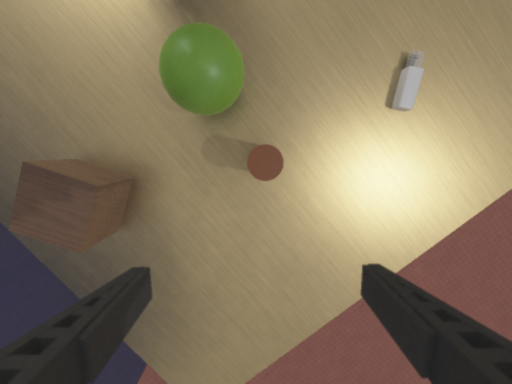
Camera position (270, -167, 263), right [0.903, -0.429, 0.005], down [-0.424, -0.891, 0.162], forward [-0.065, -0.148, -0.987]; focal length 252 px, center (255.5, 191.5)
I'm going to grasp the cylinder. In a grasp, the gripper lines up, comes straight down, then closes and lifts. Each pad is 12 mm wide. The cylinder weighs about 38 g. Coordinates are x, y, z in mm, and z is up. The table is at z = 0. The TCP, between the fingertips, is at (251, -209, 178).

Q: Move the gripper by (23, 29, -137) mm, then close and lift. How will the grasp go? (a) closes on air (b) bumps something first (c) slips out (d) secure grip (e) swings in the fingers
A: d

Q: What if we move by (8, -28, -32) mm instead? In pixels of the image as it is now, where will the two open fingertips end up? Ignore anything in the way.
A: (217, 289) and (369, 287)

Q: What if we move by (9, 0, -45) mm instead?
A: (199, 232) and (340, 230)

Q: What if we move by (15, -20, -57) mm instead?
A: (228, 251) and (356, 249)

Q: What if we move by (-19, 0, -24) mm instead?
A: (136, 271) and (300, 269)
